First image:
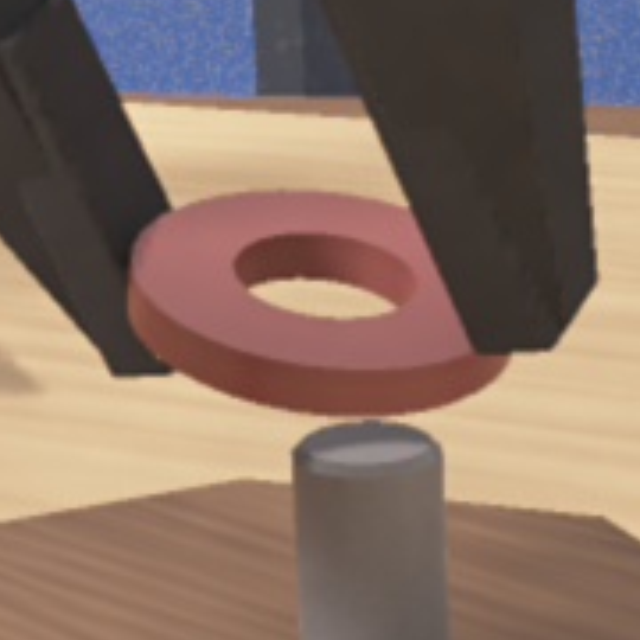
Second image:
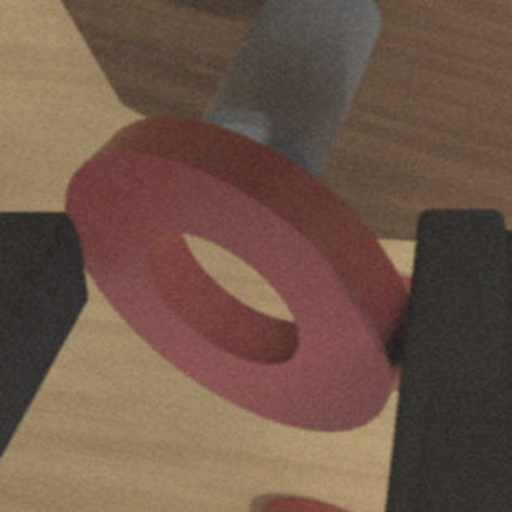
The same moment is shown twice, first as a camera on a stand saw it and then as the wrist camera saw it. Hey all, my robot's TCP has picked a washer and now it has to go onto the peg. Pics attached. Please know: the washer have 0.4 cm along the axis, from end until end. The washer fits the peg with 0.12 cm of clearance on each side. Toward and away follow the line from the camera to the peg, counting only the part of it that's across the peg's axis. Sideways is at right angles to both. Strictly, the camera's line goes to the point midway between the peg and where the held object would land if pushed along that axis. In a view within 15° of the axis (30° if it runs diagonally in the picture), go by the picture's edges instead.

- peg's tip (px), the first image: (366, 441)
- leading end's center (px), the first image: (319, 322)
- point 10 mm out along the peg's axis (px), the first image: (360, 318)
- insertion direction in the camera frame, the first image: [0.08, 0.97, 0.23]
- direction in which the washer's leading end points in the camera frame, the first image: [-0.04, 0.90, 0.43]
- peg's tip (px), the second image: (254, 161)
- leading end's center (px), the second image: (253, 258)
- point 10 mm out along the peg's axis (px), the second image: (207, 261)
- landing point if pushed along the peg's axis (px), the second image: (293, 166)
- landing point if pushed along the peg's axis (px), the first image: (324, 435)
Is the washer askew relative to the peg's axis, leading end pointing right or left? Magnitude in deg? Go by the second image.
right, 14°
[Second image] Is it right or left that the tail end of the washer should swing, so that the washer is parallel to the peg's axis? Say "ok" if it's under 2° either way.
right
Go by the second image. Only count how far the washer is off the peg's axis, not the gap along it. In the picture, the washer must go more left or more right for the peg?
More left
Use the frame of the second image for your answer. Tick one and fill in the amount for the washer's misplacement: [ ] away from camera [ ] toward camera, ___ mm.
Toward camera, 1.6 mm
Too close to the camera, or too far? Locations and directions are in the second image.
Too close.
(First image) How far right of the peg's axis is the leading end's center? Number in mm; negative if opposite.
-3.2
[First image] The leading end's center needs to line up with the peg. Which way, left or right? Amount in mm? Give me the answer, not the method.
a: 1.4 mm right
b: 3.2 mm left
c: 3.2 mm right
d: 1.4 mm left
c
